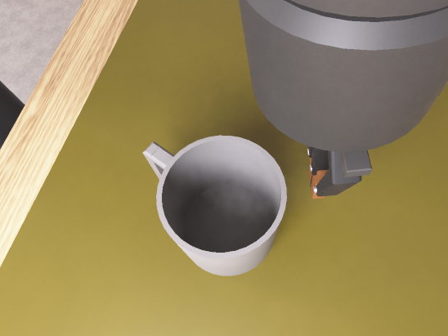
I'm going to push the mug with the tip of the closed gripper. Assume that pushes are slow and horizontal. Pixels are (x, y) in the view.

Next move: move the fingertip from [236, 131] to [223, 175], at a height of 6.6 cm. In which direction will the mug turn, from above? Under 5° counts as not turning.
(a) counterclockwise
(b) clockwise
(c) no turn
c
